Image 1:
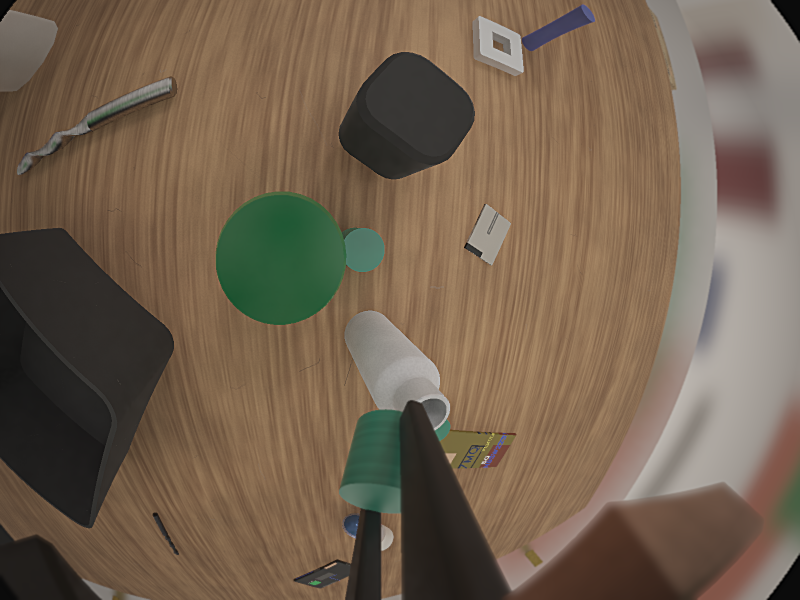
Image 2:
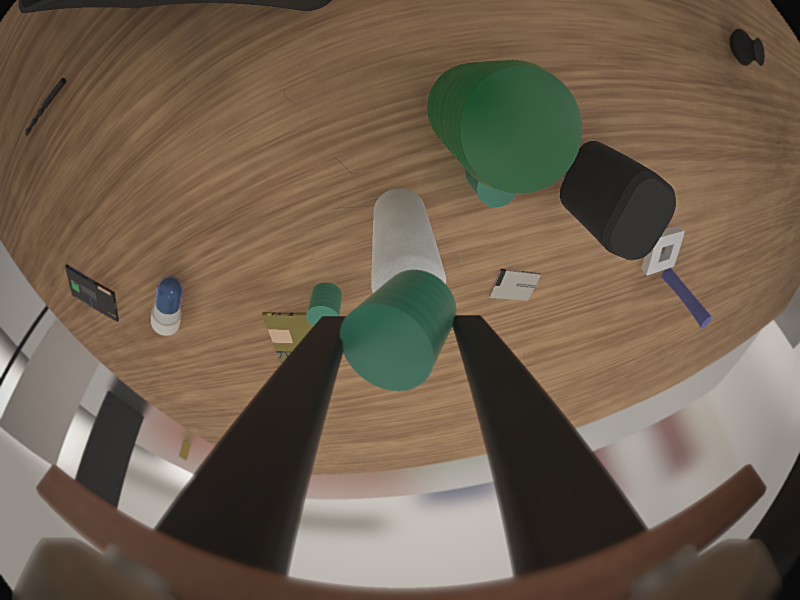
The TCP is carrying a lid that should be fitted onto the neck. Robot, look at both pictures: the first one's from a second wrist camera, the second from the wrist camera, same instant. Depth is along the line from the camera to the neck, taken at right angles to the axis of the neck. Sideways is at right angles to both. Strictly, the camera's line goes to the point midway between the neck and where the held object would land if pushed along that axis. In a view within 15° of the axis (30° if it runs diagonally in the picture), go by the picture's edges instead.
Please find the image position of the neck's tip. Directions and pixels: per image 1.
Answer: (428, 415)
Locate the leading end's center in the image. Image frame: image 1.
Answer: (391, 430)
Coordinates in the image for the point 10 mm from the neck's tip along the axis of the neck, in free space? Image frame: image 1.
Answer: (441, 432)
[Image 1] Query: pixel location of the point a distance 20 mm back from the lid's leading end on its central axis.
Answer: (381, 492)
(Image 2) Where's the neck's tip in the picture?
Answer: (413, 324)
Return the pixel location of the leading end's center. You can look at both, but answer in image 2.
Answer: (418, 306)
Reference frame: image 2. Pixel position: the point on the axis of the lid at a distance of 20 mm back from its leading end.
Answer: (388, 345)
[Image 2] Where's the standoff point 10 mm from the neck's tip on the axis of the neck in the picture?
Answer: (416, 348)
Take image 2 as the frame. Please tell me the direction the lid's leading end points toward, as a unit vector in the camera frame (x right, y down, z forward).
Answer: [0.37, -0.37, 0.85]
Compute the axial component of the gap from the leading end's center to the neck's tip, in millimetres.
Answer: 10 mm
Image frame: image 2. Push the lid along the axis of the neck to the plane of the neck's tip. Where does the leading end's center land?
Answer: (414, 283)
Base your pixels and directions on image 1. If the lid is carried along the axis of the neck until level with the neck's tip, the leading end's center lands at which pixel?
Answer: (381, 411)
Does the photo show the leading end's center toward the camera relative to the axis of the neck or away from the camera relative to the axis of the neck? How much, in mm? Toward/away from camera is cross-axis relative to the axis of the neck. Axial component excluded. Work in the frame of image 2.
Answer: toward, 17 mm
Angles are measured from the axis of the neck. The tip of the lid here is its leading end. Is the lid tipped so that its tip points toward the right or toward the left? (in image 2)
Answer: Its tip points toward the right.
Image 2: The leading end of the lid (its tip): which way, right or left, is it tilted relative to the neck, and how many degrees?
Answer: Right, 21.3°
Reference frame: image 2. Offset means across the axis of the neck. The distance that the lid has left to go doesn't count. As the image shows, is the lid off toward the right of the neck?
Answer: Yes
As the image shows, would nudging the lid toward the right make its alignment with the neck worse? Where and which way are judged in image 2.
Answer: Yes
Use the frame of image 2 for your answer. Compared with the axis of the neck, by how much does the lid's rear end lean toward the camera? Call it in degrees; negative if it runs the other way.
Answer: +22.1
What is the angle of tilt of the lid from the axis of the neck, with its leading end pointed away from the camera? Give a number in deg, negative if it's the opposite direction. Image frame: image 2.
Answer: +22.1
